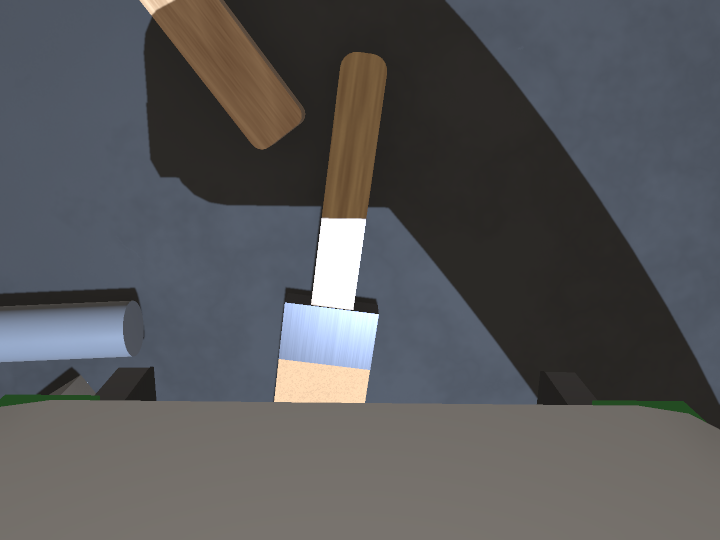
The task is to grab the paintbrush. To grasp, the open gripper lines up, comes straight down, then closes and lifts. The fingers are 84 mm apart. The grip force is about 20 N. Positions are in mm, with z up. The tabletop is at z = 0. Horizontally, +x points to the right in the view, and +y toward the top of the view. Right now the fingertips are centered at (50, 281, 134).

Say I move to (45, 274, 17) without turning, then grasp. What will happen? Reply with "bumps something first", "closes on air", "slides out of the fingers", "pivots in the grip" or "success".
closes on air

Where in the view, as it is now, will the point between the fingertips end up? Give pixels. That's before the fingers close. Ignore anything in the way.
(337, 270)

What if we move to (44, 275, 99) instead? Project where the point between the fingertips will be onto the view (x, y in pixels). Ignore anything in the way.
(328, 349)

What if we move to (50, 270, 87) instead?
(349, 349)

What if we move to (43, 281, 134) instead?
(315, 388)

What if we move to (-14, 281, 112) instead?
(94, 350)
